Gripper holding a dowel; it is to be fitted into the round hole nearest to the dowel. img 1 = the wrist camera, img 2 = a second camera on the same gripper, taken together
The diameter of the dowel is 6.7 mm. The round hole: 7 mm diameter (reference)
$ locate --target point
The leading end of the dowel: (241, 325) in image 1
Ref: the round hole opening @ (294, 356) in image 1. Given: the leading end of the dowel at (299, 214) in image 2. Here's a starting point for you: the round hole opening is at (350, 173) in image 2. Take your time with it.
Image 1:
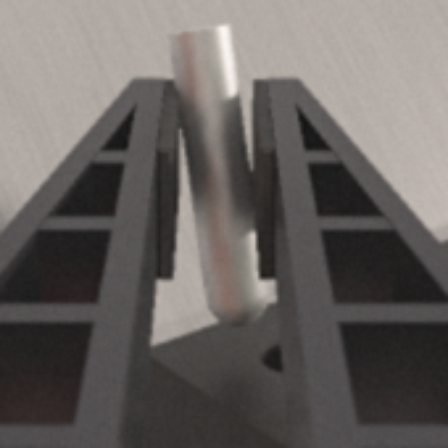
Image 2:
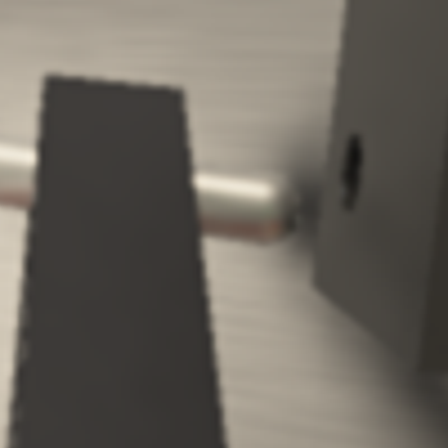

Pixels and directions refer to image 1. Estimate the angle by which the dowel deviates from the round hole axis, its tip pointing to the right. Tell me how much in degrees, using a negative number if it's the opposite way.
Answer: 9
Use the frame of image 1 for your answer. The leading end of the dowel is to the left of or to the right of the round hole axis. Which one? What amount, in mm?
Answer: Left, 5.6 mm
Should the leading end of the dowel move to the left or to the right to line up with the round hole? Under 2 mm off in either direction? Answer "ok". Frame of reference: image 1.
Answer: Right
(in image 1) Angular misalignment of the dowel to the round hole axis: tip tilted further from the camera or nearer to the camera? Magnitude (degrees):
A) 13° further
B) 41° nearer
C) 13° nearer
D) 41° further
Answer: C
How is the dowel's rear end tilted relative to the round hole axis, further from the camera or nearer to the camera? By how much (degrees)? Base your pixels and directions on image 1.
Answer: Further, 13°
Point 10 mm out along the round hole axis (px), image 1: (295, 266)
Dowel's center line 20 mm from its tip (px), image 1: (214, 135)
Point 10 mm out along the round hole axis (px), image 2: (239, 162)
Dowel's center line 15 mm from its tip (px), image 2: (139, 191)
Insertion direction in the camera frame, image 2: [0.99, 0.10, 0.09]
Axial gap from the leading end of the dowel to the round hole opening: 3.4 mm
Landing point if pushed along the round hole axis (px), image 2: (336, 217)
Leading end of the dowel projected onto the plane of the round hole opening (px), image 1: (241, 355)
